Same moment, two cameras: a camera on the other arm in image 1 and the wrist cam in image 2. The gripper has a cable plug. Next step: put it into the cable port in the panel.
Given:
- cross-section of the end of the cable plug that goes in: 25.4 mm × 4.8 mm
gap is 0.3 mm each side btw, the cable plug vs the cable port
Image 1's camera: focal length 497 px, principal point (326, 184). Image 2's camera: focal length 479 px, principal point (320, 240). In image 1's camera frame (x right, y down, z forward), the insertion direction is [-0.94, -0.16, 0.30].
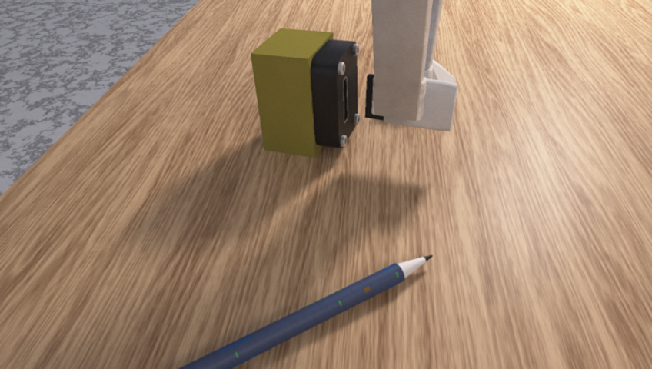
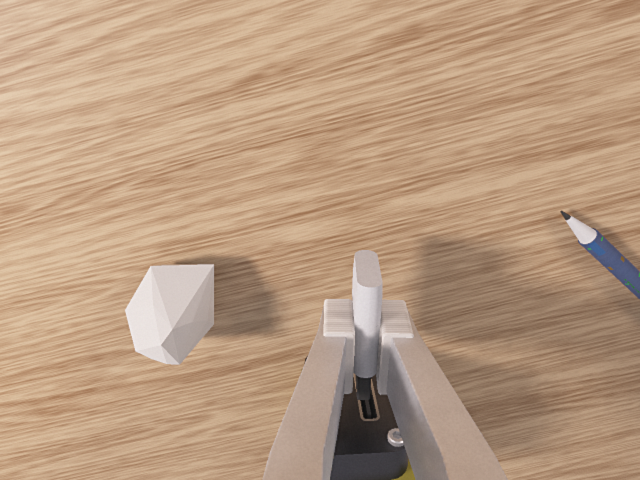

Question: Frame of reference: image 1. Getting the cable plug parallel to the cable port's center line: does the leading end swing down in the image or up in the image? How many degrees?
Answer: Down, 1 degree

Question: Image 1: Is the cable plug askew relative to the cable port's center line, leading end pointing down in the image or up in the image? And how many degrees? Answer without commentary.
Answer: Up, 1 degree

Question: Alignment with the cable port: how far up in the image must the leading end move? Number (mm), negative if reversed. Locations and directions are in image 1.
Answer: -3.7

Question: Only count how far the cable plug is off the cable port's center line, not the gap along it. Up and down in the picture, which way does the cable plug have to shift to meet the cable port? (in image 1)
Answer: Down

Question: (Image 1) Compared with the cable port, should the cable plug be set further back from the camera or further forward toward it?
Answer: Further forward

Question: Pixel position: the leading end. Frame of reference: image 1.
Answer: (366, 96)

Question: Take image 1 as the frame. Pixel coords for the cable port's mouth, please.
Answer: (345, 100)

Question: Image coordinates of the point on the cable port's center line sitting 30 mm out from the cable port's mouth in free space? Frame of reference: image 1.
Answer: (396, 106)

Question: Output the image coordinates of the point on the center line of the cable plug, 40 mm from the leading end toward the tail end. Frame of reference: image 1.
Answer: (437, 105)

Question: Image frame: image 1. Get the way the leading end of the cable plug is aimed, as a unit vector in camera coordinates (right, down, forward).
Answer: [-0.94, -0.19, 0.29]

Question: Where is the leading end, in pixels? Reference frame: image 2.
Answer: (361, 376)

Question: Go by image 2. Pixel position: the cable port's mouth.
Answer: (365, 393)

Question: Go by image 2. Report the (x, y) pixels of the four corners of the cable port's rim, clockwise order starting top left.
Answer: (355, 371), (367, 371), (377, 418), (363, 419)

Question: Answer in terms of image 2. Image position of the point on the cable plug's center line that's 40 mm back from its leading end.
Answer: (366, 289)

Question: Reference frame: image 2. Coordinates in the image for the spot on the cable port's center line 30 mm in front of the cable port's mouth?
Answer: (368, 335)

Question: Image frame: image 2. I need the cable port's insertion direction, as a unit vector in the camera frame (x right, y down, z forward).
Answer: [0.01, 0.89, 0.46]

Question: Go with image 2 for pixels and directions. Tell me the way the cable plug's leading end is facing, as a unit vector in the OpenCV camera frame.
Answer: [-0.01, 0.90, 0.44]

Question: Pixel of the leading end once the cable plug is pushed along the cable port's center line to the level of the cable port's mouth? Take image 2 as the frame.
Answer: (360, 399)

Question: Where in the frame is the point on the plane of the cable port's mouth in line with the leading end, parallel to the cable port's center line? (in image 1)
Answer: (346, 93)
